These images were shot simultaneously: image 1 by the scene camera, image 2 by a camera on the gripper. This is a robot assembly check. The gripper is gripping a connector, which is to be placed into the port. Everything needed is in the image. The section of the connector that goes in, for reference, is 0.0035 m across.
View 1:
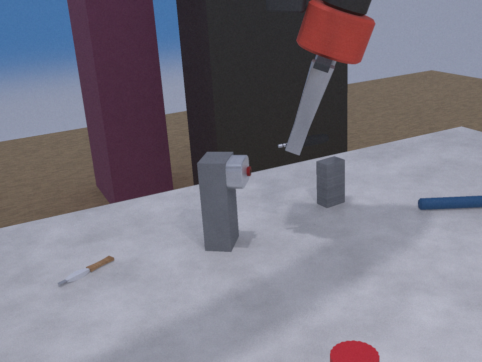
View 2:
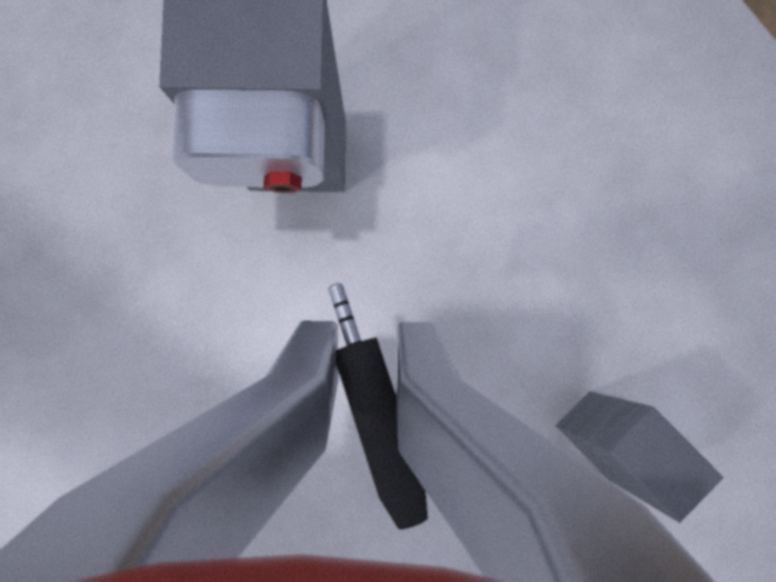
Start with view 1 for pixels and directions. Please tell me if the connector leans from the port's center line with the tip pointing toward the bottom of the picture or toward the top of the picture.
down

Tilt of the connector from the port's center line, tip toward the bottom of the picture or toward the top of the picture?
down

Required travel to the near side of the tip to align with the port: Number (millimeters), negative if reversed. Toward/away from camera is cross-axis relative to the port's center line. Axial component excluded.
8

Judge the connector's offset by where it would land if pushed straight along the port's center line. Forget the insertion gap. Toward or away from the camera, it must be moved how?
Toward the camera

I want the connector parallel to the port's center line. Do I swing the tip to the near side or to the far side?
far side

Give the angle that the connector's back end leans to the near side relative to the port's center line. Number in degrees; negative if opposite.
-17.1
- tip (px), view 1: (278, 146)
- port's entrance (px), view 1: (250, 171)
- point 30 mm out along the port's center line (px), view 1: (279, 171)
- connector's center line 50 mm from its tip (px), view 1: (325, 137)
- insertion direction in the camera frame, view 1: [-0.98, -0.01, 0.21]
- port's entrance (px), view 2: (282, 188)
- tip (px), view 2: (334, 284)
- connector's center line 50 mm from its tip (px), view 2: (408, 510)
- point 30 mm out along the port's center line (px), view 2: (279, 303)
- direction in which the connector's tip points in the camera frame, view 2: [-0.32, -0.93, 0.16]
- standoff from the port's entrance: 27 mm
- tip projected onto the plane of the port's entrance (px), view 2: (337, 164)
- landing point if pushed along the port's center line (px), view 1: (252, 146)

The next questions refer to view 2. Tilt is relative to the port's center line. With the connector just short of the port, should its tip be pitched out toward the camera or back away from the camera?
Out toward the camera

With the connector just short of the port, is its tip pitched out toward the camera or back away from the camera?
Back away from the camera
